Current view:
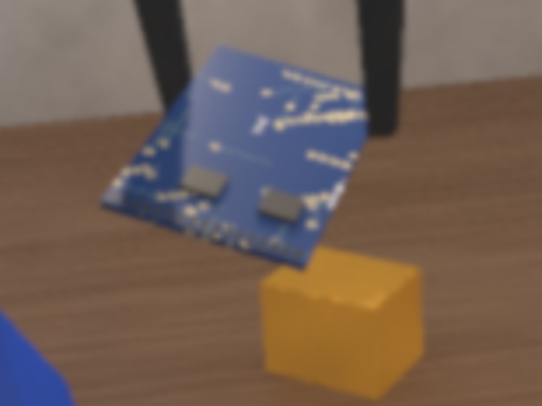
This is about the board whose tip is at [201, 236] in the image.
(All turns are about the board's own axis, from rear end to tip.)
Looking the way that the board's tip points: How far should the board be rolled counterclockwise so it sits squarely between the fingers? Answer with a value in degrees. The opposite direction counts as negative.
-16
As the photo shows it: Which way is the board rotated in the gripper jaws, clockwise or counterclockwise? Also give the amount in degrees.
clockwise, 16°
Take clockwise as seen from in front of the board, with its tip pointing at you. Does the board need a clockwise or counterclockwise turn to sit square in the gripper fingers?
counterclockwise
